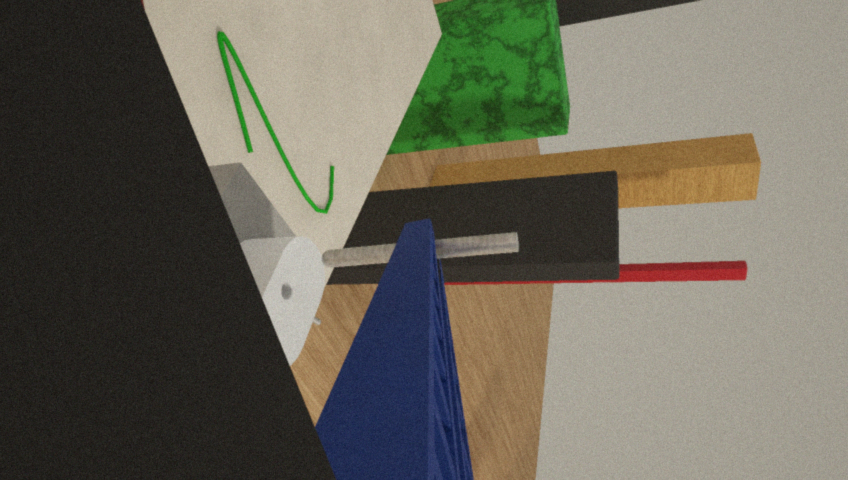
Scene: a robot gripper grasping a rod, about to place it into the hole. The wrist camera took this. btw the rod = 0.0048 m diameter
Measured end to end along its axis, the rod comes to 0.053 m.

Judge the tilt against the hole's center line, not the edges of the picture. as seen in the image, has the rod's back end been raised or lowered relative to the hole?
it's been raised.
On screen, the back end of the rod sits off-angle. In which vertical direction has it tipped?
Up
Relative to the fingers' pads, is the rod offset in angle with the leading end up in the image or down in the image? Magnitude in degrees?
0°
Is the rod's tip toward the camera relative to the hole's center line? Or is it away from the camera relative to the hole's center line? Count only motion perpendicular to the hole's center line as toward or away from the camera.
toward
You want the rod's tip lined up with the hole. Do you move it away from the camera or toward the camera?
away
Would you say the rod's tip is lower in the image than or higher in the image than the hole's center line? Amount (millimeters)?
8.7 mm higher
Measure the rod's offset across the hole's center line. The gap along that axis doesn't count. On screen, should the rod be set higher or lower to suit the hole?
lower
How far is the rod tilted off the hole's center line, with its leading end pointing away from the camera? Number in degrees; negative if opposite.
-5
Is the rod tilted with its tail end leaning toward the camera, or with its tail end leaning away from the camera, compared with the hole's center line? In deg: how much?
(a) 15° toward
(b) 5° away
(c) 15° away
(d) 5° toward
b
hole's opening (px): x=287, y=290
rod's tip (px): x=322, y=259
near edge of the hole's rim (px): x=281, y=291
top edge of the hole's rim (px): x=287, y=282
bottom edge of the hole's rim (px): x=287, y=299
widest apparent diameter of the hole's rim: 17 px
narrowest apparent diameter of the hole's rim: 10 px
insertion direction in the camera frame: [-0.93, 0.05, 0.37]
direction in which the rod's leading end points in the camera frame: [-0.96, 0.09, 0.27]
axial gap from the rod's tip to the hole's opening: 15.9 mm
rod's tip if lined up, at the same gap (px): x=334, y=290
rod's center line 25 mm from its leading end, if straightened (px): x=406, y=256
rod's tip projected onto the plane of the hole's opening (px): x=274, y=261
